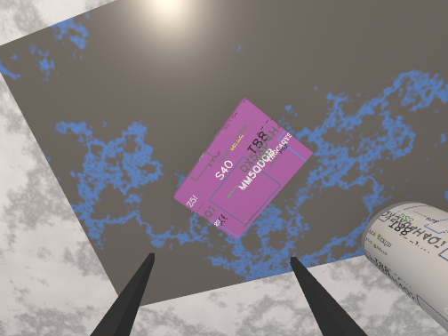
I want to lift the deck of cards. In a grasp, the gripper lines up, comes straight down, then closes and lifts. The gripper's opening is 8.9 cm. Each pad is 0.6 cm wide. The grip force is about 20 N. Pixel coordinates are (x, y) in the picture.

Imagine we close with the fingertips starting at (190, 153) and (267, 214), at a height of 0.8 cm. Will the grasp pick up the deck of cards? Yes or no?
Yes
